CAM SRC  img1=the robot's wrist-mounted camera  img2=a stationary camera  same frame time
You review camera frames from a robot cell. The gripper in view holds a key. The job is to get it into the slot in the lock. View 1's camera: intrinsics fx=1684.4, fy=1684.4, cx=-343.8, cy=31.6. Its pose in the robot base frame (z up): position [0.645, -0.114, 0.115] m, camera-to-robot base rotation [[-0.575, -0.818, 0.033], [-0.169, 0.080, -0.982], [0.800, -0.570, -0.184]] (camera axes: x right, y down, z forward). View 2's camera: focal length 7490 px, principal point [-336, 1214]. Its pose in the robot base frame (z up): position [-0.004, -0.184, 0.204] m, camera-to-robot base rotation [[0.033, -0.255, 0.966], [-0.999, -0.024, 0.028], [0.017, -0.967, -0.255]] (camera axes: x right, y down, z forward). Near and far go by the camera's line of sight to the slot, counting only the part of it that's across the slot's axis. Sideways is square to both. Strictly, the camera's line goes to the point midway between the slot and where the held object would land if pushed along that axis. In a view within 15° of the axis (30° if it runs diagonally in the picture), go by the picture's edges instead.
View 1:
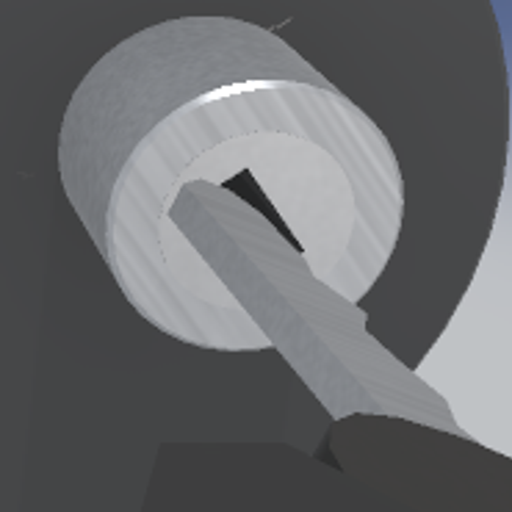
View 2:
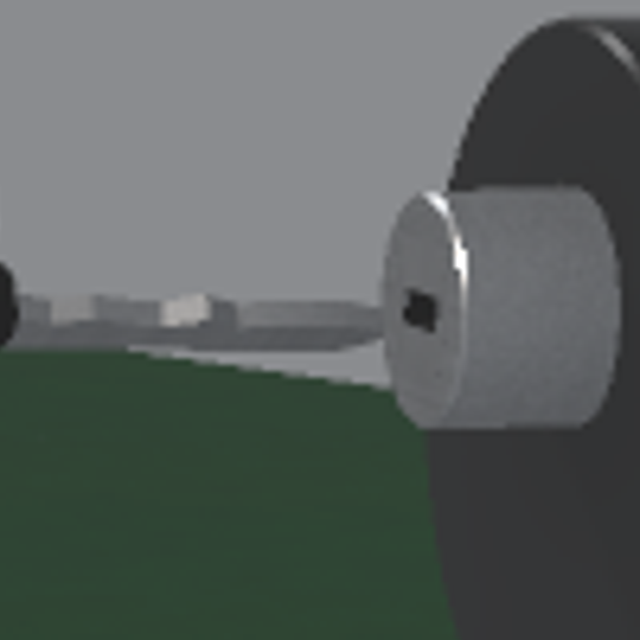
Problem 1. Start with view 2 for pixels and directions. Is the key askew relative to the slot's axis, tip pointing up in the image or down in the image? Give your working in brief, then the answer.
Tip at [378, 325]
30 mm back along its center line: [34, 318]
If it were straight, that would be at [35, 332]
The difference has a component of 13.9 px up in the image
At about 12.25 px/mm, that's 13.9 / 12.25 = 1.1 mm
Its rear end leans asin(1.1 / 30) = 2° that way, so its tip points down in the image
So: down

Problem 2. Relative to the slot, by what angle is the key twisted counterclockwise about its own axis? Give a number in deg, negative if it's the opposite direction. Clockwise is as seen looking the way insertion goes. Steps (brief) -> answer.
Across its tip, its midline runs from [377, 312] to [380, 337]
Matched to the slot, that would run from [379, 311] to [377, 338]
So it's rolled about 31° counterclockwise
So: 31

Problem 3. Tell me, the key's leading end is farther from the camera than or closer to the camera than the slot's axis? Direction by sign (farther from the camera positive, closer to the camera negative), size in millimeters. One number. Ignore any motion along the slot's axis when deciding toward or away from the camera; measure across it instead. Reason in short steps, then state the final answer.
View 2: tip at [378, 325], slot at [421, 310]
View 1: tip at [206, 199], slot at [256, 221]
Let g be the gap along the axis, d the offset away from view 2's camera, and s the offset downward in view 2
s ≈ 1.1 mm
In view 2 it looks 3.5 mm out along the axis: 0.93 g + 0.36 d = 3.5
In view 1 it looks -2.9 mm out along the axis: 0.52 g - 0.85 d + 0.07 s = -2.9
Solving: g = 1.9 mm, d = 4.7 mm
So: 4.7

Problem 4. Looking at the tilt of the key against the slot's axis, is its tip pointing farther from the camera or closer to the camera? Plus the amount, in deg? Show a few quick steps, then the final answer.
Tip at [378, 325]
30 mm back along its center line: [34, 318]
If it were straight, that would be at [35, 332]
The difference has a component of 0.7 px farther from the camera
At about 3.77 px/mm, that's 0.7 / 3.77 = 0.2 mm
Its rear end leans asin(0.2 / 30) = 0° that way
So: 0°
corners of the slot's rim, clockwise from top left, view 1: [207, 192], [246, 166], [304, 251], [265, 275]
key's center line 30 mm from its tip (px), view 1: [425, 443]
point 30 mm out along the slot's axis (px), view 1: [468, 482]
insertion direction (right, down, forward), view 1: [-0.01, -0.32, 0.95]
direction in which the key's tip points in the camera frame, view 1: [-0.03, -0.29, 0.96]
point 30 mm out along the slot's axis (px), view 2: [76, 318]
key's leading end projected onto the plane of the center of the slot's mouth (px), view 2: [400, 324]
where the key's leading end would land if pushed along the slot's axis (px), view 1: [197, 186]
